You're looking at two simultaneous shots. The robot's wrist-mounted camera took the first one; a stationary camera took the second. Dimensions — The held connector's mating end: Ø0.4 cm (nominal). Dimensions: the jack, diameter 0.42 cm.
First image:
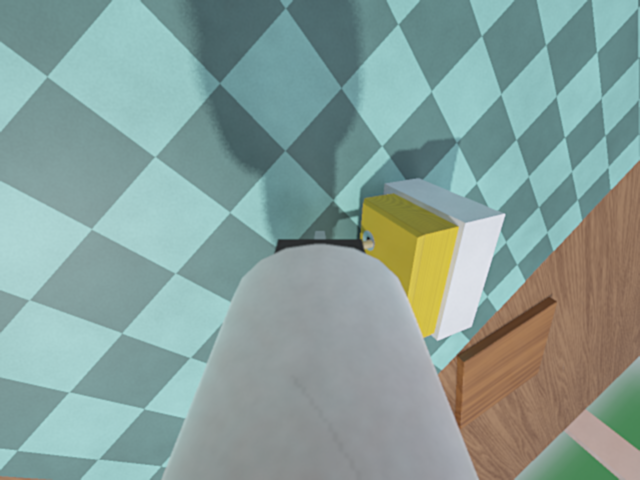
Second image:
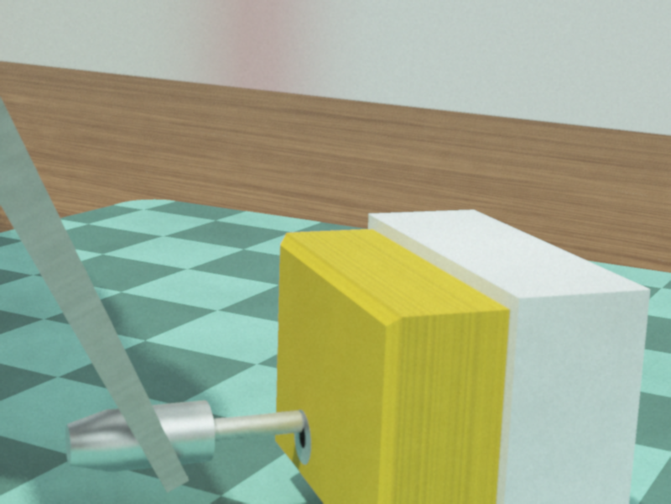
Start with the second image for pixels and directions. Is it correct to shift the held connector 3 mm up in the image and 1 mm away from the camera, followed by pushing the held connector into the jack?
Not yet. That move goes the wrong way. Shift the held connector 3 mm down in the image and 1 mm away from the camera. Then slide it straight in.
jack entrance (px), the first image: [368, 240]
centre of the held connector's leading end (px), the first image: [371, 243]
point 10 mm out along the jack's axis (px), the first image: [351, 244]
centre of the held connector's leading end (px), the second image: [302, 421]
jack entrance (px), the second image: [302, 437]
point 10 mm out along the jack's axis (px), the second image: [250, 442]
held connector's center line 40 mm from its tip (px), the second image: [83, 443]
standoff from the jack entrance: 0 mm
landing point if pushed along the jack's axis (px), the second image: [302, 421]
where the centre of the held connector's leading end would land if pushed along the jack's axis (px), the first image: [372, 243]
